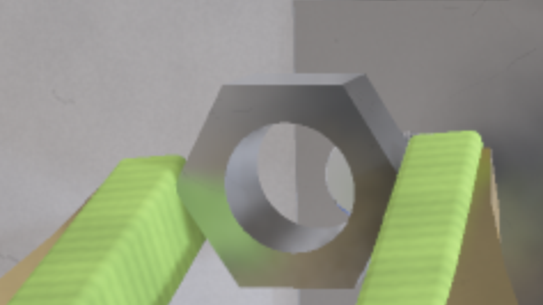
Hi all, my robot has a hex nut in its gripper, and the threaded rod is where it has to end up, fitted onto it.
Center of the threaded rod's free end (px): (367, 175)
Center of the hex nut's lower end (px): (316, 169)
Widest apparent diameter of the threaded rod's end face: 89 px
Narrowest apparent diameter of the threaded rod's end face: 85 px
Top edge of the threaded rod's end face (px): (366, 130)
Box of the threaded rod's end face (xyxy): [324, 130, 410, 219]
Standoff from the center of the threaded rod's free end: 33.3 mm
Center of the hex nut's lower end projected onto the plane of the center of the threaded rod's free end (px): (395, 165)
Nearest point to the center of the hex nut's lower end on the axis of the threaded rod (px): (281, 182)
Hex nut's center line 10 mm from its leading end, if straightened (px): (283, 171)

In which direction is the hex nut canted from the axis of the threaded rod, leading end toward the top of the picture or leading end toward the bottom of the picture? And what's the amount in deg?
Up, 9°

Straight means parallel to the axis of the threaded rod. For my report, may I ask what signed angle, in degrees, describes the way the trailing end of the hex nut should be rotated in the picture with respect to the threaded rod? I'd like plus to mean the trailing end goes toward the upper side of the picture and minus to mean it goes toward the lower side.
+9°

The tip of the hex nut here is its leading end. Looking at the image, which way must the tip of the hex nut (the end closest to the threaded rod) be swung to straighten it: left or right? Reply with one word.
right

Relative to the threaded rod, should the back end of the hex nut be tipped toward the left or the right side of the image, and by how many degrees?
Toward the left side, 3 degrees

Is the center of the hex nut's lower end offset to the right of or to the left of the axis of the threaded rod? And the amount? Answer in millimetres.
Right, 3.8 mm

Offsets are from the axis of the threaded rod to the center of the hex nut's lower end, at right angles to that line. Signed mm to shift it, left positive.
3.8 mm

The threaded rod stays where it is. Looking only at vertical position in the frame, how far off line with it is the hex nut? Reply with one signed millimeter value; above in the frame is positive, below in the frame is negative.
+1.3 mm
